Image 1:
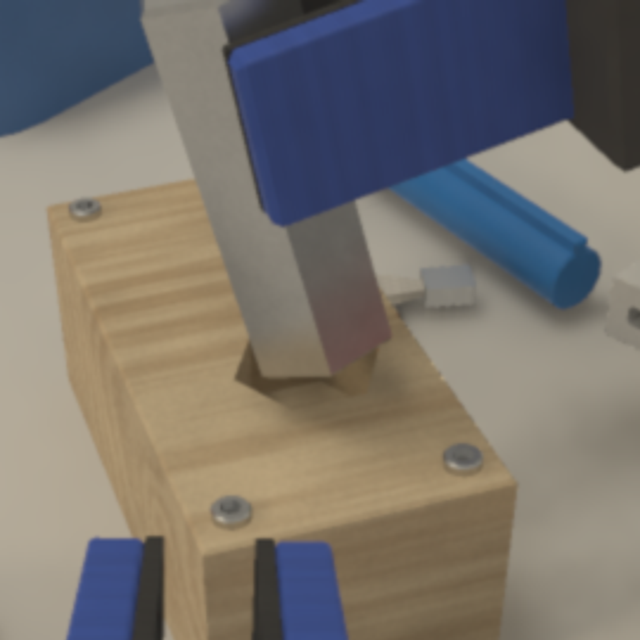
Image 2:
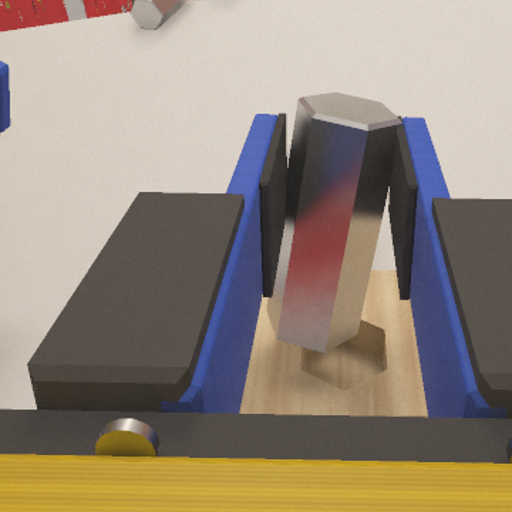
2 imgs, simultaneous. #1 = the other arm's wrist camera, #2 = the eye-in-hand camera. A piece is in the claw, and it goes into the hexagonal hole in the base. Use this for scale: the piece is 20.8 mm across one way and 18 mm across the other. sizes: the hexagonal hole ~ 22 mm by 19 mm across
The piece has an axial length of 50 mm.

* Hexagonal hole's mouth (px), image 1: (306, 364)
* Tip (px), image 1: (324, 343)
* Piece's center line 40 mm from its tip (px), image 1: (237, 60)
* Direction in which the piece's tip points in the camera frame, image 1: [0.31, 0.74, 0.60]
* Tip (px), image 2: (310, 324)
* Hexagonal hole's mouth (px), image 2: (344, 348)
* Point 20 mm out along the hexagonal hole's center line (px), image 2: (343, 286)
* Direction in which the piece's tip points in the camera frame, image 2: [-0.17, 0.92, 0.36]
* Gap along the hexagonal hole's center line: 8.2 mm
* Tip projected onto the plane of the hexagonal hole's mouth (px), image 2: (312, 349)
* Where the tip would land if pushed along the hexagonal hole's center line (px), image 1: (324, 392)
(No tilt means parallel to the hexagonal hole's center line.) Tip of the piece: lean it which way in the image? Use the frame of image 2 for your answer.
Right
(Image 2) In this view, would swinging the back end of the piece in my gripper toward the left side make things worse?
No
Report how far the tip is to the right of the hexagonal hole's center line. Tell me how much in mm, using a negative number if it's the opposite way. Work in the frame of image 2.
-7.3
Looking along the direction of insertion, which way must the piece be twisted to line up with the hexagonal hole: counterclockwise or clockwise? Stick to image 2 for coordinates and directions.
clockwise
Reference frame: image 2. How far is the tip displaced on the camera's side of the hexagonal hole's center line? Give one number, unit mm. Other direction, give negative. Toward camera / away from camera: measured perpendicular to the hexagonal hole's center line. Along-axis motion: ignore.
-0.3
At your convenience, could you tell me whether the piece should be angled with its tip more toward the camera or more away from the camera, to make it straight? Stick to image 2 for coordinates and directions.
Away
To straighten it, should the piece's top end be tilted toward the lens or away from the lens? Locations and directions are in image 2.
Toward the lens, 13 degrees.
